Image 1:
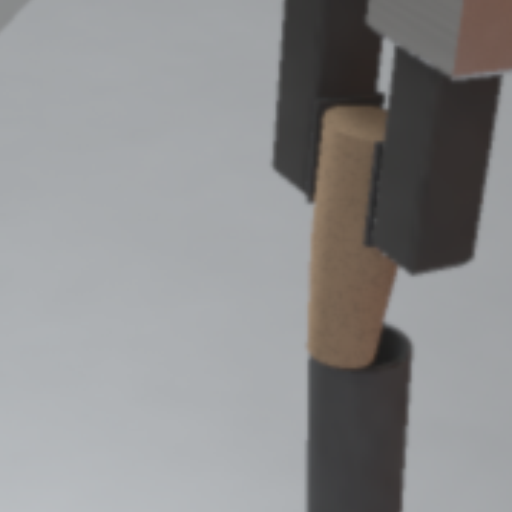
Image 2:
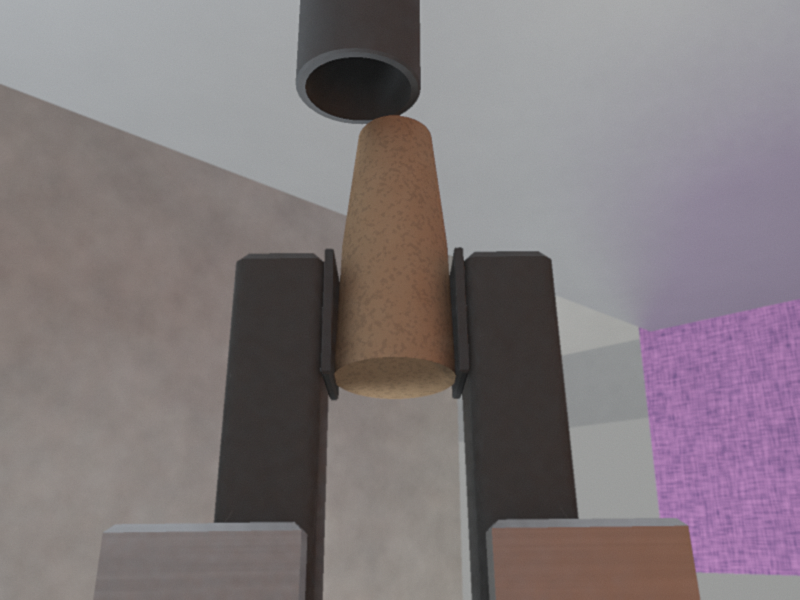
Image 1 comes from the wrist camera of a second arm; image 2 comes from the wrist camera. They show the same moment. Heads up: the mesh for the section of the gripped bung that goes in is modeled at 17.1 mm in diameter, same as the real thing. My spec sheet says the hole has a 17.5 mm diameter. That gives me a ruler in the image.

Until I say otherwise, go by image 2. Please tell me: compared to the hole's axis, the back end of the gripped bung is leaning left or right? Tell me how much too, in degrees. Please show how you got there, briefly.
Tip at [395, 140]
30 mm back along its center line: [394, 293]
If it were straight, that would be at [394, 302]
The difference has a component of 0.7 px left
At about 6.28 px/mm, that's 0.7 / 6.28 = 0.1 mm
Its back end leans asin(0.1 / 30) = 0° that way
=> 0°
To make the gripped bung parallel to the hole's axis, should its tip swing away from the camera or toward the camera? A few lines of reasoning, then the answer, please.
Tip at [395, 140]
30 mm back along its center line: [394, 293]
If it were straight, that would be at [394, 302]
The difference has a component of 8.1 px toward the camera
At about 2.04 px/mm, that's 8.1 / 2.04 = 4.0 mm
Its back end leans asin(4.0 / 30) = 8° that way, so its tip points away from the camera
=> Toward
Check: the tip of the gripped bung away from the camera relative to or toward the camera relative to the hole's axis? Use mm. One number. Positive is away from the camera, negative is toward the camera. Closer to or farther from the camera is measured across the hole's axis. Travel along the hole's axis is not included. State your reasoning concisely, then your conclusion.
Image 2: tip at [395, 140], hole at [358, 91]
Image 1: tip at [340, 352], hole at [360, 343]
Let g be the gap along the axis, d the offset away from image 2's camera, and s the offset to the right in image 2
s ≈ 6.3 mm
In image 2 it looks 8.0 mm out along the axis: 0.82 g + 0.57 d - 0.02 s = 8.0
In image 1 it looks -1.8 mm out along the axis: 0.86 g - 0.27 d - 0.42 s = -1.8
Solving: g = 3.8 mm, d = 8.8 mm
=> 8.8
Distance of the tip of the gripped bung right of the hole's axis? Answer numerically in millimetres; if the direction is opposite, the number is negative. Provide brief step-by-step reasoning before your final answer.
Tip at [395, 140], hole at [358, 91]
Gap along the axis ≈ 3.8 mm
Pushed straight in, it lands at [395, 121]
Its miss has a component of 37.0 px right
Scale that way ≈ 5.85 px/mm
Offset = 37.0 / 5.85 = 6.3 mm
=> 6.3
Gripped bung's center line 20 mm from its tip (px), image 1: [355, 254]
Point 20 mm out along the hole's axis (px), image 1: [364, 251]
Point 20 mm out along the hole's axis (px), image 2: [356, 200]
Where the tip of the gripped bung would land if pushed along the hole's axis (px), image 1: [339, 369]
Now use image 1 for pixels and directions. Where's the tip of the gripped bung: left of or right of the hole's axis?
Left
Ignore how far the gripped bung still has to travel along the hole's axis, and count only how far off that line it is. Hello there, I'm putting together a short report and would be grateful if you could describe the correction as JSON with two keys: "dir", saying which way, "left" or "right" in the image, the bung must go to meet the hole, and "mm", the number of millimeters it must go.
{"dir": "right", "mm": 4.0}
